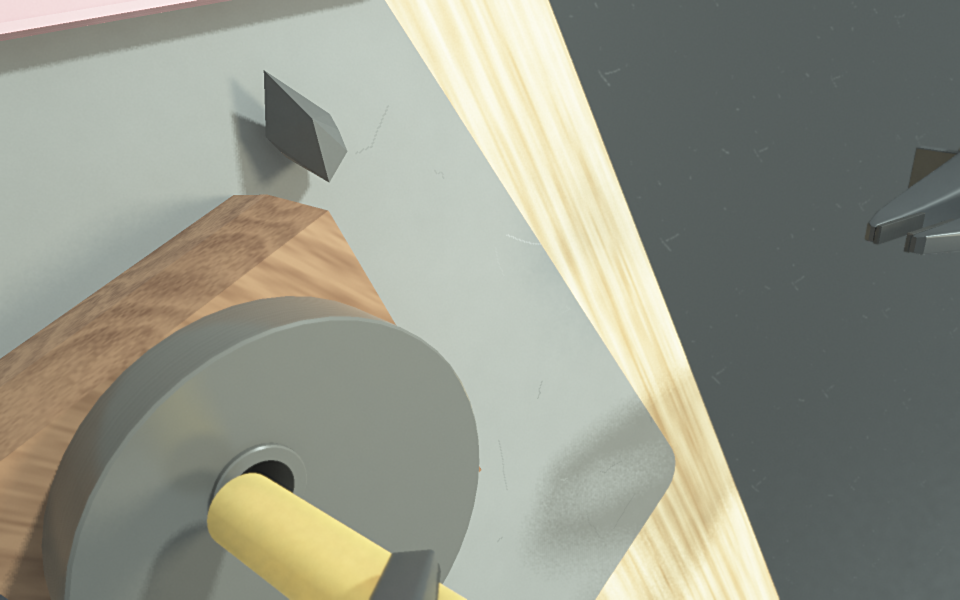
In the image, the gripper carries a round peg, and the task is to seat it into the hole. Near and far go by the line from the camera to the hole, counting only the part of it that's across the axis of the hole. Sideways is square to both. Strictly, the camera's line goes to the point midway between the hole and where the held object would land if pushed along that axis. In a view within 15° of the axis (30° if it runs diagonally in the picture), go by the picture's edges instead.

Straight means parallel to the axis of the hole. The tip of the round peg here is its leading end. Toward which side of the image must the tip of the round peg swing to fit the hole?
Right

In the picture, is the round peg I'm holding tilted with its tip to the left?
Yes

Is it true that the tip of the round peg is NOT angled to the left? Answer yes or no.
no

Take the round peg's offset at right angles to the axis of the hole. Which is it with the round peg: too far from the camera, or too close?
Too close to the camera, 7.9 mm.

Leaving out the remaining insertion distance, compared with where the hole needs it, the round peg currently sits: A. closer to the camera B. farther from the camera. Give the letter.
A

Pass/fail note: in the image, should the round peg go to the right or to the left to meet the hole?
To the right

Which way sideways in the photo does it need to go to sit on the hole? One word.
right

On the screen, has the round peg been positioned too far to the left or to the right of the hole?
It has been positioned too far to the left.
